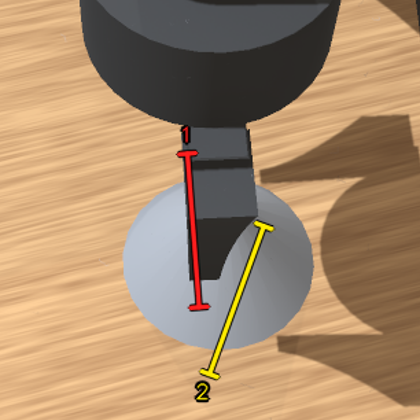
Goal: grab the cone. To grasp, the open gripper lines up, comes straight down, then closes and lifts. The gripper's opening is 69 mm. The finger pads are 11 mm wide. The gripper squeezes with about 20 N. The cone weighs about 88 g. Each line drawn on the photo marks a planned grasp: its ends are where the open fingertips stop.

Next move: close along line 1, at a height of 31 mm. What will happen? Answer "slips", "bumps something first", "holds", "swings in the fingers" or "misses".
slips
